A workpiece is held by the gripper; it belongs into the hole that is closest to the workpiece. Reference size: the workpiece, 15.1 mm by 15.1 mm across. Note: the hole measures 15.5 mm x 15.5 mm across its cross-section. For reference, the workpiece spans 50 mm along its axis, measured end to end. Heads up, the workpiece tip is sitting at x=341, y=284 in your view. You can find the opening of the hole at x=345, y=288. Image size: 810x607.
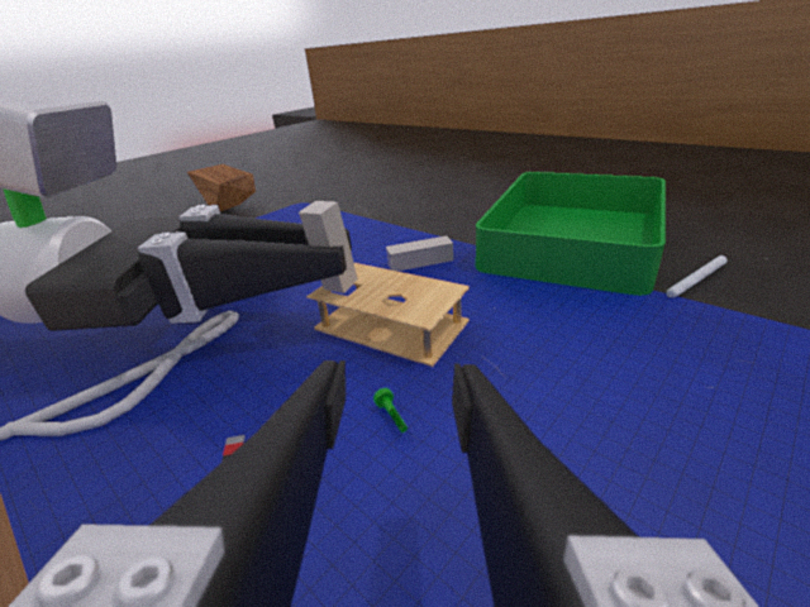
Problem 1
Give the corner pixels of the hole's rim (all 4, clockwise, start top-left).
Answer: x=327, y=291, x=343, y=280, x=362, y=284, x=347, y=296
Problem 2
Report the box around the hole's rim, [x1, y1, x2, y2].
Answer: [327, 280, 362, 296]
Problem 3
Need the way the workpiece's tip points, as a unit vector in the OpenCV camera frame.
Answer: [0.16, 0.81, 0.57]
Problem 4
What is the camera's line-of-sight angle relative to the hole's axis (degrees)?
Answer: 62
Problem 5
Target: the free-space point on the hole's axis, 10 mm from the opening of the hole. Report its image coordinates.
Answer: x=342, y=273
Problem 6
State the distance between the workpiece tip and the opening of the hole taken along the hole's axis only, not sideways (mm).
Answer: 4.0
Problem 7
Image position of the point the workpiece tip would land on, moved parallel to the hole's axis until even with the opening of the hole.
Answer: x=342, y=290
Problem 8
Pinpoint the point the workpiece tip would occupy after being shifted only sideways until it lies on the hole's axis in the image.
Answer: x=344, y=282
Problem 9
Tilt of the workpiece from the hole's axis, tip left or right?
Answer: right
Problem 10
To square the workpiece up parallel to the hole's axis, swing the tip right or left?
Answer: left
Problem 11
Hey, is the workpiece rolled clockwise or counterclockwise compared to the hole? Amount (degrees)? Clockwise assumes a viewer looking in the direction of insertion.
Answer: 2° counterclockwise
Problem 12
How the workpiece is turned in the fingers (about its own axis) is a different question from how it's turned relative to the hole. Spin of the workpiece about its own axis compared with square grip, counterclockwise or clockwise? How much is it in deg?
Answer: 28° clockwise
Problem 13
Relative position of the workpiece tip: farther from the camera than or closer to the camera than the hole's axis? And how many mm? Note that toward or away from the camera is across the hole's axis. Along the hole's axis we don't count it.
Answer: 2.3 mm closer
